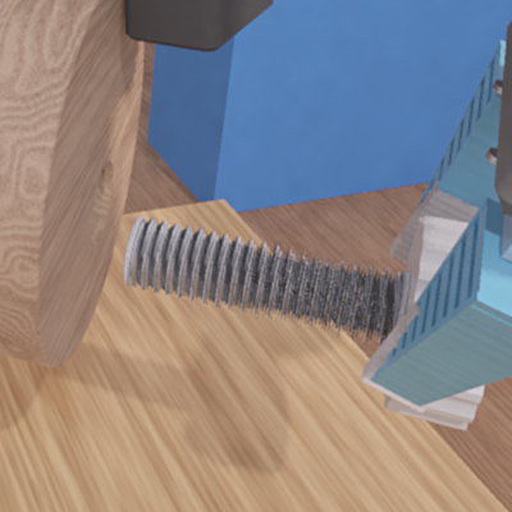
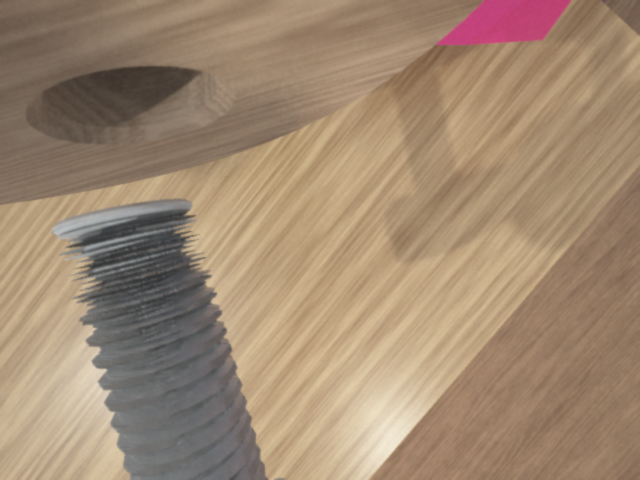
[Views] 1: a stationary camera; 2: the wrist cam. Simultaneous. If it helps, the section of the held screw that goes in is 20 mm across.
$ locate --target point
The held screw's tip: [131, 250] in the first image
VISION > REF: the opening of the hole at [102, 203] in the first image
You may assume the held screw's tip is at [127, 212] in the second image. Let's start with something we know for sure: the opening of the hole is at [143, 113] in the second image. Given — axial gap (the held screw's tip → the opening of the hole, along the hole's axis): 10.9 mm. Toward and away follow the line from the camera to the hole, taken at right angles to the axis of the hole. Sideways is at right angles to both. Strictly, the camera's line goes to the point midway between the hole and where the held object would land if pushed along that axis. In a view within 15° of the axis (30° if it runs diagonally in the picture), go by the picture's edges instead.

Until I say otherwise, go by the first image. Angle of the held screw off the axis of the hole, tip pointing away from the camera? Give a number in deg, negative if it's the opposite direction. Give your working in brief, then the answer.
If it were straight, the held screw would be seen about 82° from end-on
It's seen about 80° from end-on
Its tail end leans 82 - 80 = 2° towards the camera, so its tip points away from the camera
Answer: 2
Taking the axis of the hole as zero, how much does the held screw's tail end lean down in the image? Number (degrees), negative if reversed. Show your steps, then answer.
Tip at [131, 250]
50 mm back along its center line: [330, 295]
If it were straight, that would be at [330, 291]
The difference has a component of 3.5 px down in the image
At about 4.0 px/mm, that's 3.5 / 4.0 = 0.9 mm
Its tail end leans asin(0.9 / 50) = 1° that way, so its tip points up in the image
Answer: 1
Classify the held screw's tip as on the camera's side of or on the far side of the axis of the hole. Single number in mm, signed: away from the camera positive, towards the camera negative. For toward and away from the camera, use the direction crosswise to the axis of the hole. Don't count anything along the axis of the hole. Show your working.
The first image: tip at [131, 250], hole at [102, 203]
The second image: tip at [127, 212], hole at [143, 113]
Let g be the gap along the axis, d the offset away from the first image's camera, and s the offset downward in the first image
s ≈ 11.2 mm
In the first image it looks 10.0 mm out along the axis: 0.98 g + 0.18 d = 10.0
In the second image it looks -6.6 mm across the axis (right is positive): 0.97 d - 0.23 s = -6.6
Solving: g = 11.0 mm, d = -4.1 mm
Answer: -4.1
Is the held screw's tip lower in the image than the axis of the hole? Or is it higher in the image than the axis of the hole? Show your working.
Tip at [131, 250], hole at [102, 203]
Gap along the axis ≈ 10.9 mm
Pushed straight in, it lands at [92, 242]
Its miss has a component of 40.2 px down in the image
Scale that way ≈ 3.6 px/mm
Offset = 40.2 / 3.6 = 11.2 mm
Answer: Lower
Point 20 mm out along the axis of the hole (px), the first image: [174, 217]
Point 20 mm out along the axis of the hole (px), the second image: [189, 256]
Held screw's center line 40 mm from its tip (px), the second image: [194, 448]
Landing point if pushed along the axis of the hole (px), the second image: [104, 143]
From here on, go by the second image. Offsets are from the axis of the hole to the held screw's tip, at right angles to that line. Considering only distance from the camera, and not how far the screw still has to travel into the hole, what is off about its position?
It is too far from the camera
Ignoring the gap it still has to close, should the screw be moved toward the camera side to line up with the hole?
Yes
